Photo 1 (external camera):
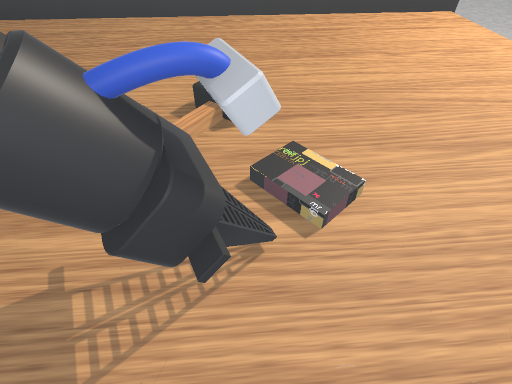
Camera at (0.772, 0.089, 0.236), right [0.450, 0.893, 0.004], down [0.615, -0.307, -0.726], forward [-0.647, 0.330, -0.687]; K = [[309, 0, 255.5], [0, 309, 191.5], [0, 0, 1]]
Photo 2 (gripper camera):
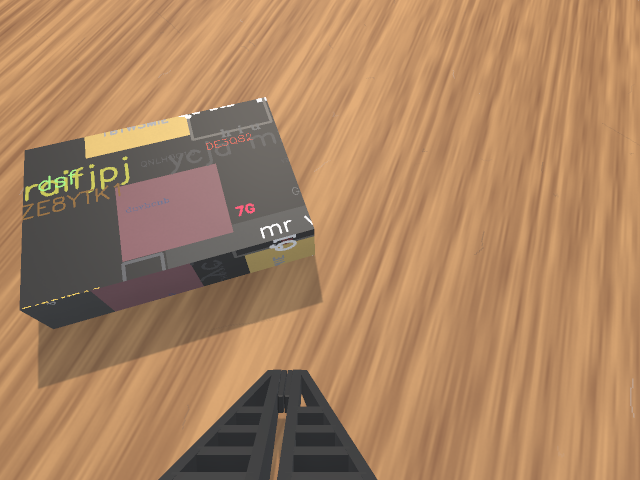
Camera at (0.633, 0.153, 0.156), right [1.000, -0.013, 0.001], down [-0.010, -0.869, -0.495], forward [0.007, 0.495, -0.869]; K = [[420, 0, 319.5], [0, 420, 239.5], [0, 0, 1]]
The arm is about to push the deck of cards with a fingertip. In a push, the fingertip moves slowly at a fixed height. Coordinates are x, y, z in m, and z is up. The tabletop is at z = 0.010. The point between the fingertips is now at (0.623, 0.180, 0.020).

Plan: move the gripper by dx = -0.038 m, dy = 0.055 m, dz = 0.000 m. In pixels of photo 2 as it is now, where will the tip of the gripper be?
(190, 229)

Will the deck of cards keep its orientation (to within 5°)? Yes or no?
Yes
